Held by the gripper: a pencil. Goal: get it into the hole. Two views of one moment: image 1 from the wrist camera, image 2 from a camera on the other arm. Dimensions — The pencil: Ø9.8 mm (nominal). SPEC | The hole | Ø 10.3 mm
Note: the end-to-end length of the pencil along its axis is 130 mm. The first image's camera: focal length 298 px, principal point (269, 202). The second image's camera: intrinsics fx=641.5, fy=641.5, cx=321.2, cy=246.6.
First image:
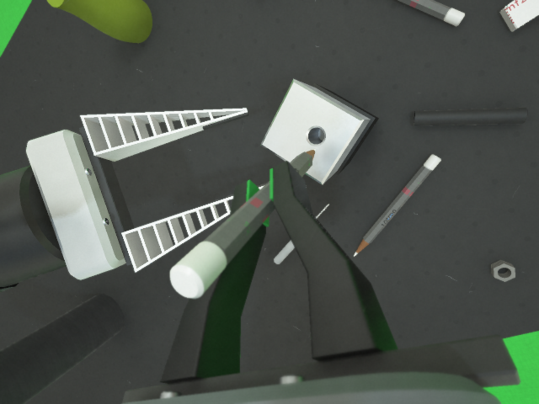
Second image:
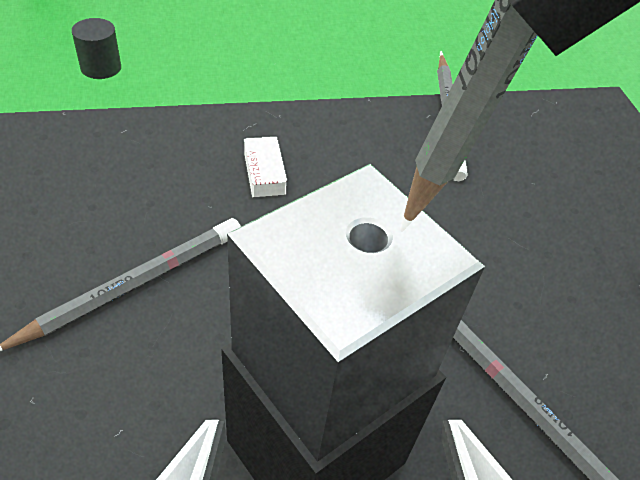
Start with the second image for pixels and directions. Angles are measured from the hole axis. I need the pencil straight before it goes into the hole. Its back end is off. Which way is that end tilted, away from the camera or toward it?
Toward the camera.

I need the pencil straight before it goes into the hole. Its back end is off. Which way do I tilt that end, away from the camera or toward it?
Away from the camera.

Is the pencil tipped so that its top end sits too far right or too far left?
right

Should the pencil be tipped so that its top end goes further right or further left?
left

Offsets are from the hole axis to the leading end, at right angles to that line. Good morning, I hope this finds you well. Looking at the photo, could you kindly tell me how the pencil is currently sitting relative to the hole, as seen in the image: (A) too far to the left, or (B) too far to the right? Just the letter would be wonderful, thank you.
B
